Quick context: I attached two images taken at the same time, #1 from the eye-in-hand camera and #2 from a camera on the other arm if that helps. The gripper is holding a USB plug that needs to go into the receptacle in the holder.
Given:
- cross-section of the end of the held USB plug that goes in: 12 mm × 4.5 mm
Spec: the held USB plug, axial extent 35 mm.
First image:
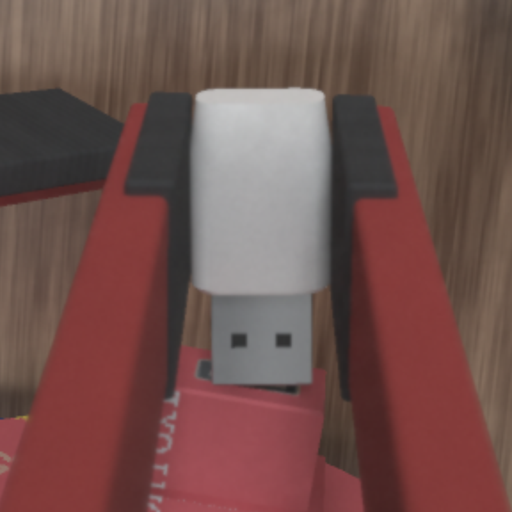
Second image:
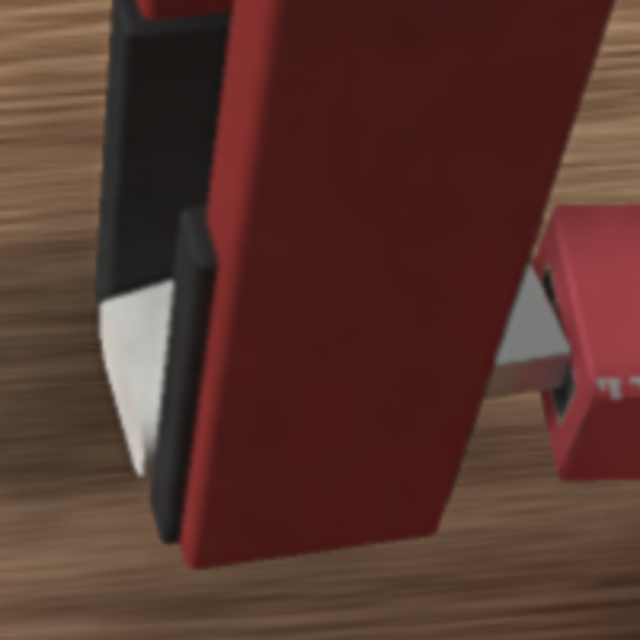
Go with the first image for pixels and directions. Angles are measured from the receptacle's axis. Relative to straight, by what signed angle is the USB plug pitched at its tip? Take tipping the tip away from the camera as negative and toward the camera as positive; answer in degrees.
+2°

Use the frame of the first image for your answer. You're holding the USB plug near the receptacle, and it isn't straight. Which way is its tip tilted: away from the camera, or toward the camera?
toward

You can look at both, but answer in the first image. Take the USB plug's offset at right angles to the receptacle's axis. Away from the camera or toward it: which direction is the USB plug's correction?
Away from the camera.

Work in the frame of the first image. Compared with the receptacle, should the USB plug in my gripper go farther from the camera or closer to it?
It should go farther from the camera.

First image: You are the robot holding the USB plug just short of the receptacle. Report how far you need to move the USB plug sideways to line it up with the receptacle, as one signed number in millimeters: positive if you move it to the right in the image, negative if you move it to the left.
-2 mm

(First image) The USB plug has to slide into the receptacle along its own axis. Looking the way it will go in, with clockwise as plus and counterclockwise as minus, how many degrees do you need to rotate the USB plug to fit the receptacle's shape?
+3°

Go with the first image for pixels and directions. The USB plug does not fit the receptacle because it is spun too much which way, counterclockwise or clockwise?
counterclockwise

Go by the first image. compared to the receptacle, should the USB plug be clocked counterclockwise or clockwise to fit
clockwise

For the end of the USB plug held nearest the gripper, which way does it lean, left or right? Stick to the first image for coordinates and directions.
left
